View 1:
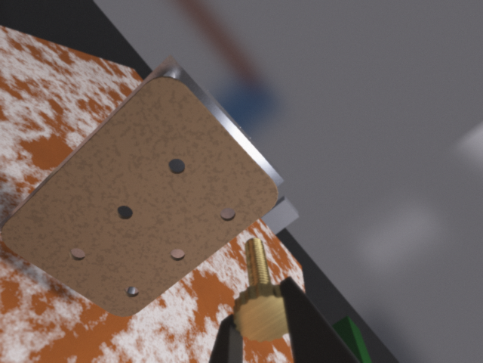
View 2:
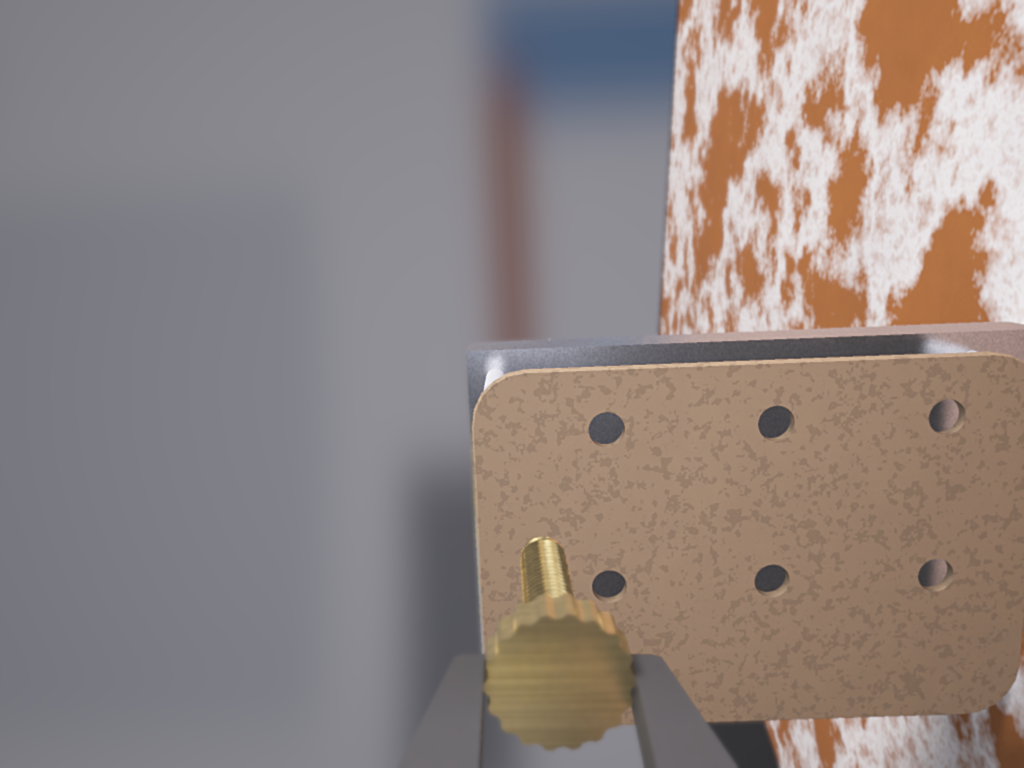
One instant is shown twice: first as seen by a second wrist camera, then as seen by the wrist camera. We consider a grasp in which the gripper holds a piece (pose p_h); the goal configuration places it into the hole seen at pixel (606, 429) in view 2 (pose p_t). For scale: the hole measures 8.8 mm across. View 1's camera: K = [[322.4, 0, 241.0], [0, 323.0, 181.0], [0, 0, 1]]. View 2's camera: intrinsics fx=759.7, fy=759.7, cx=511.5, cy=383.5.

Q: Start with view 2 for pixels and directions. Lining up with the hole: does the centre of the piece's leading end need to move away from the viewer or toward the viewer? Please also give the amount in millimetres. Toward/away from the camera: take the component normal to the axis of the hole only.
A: 3.9 mm toward
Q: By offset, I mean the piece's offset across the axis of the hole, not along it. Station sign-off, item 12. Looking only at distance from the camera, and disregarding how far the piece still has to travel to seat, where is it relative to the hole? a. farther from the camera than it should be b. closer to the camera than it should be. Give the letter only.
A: a
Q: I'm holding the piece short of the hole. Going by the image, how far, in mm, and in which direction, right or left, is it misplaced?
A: 18.8 mm, left
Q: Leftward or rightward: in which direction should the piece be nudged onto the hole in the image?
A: Rightward
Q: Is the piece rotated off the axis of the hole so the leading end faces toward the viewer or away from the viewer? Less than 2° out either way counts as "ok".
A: ok
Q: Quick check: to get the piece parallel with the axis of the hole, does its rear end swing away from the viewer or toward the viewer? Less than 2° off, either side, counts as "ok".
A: ok
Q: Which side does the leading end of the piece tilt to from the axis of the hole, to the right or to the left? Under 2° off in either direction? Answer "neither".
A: neither
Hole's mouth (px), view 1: [227, 214]
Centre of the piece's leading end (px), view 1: [254, 245]
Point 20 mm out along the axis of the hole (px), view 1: [229, 234]
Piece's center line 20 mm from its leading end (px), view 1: [259, 280]
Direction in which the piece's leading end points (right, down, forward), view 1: [-0.06, -0.42, 0.90]
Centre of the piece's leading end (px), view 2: [542, 556]
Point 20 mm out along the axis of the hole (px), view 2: [617, 453]
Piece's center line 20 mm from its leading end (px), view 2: [550, 615]
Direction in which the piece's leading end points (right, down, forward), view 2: [-0.02, -0.21, 0.98]
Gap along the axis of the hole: 54.0 mm
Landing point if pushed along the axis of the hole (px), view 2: [535, 463]
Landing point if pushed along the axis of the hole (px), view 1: [241, 186]
